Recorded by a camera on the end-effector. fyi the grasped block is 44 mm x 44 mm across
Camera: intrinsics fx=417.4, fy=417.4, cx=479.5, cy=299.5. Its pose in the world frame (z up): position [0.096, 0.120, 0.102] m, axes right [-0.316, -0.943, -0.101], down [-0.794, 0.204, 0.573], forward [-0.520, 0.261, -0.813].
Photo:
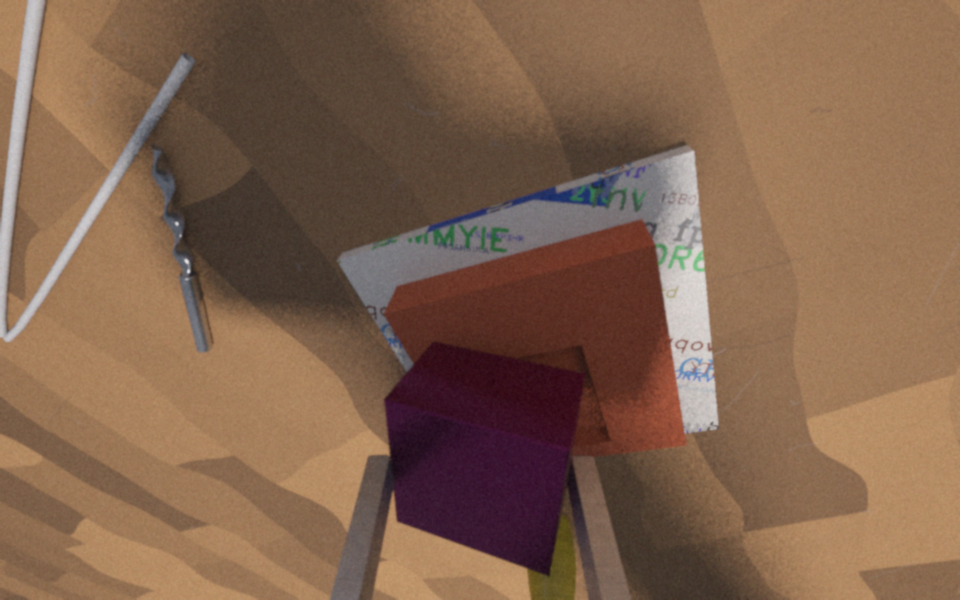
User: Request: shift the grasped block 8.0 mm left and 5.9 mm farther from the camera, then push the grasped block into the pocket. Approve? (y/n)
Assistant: No. That move goes the wrong way. Swing the grasped block's rear end 13.4° right and 9.0° farther from the camera, pivoting on its leading end. Twist it 19.7° counterclockwise, as seen from its rear end. Shift the grasped block 8.0 mm right and 5.9 mm farther from the camera. Then push it straight in.
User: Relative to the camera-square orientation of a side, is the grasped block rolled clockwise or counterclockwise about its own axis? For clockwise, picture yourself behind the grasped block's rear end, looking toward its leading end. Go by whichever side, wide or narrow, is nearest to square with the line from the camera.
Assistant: counterclockwise
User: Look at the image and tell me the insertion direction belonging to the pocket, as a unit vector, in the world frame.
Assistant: [0.00, 0.00, -1.00]
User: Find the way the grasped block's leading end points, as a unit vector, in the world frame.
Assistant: [-0.21, -0.18, -0.96]
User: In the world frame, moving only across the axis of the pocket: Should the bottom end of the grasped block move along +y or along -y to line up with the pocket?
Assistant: -y
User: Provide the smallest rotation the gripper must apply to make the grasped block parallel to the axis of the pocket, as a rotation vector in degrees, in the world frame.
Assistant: [10, -12, 0]
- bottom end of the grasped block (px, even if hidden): [502, 416]
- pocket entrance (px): [528, 409]
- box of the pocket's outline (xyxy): [438, 344, 611, 458]
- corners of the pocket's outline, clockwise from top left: [438, 373], [581, 344], [611, 441], [487, 458]
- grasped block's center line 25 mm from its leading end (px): [473, 480]
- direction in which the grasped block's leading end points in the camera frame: [0.33, -0.42, 0.85]
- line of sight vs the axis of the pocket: 49.5°
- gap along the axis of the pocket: 8.4 mm
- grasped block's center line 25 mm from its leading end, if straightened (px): [496, 494]
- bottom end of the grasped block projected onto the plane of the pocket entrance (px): [503, 394]
